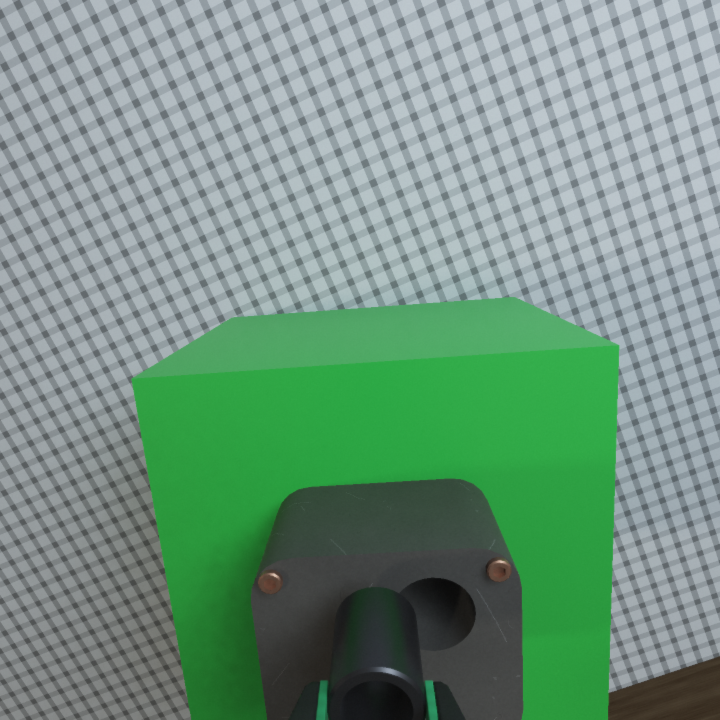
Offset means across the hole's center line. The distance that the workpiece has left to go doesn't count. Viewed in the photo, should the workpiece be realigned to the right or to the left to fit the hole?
Right
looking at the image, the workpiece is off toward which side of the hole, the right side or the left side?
the left side
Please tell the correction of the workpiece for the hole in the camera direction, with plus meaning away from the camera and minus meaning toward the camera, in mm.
+6 mm
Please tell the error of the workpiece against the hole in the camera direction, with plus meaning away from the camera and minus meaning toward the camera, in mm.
-6 mm
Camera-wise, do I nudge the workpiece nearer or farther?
farther
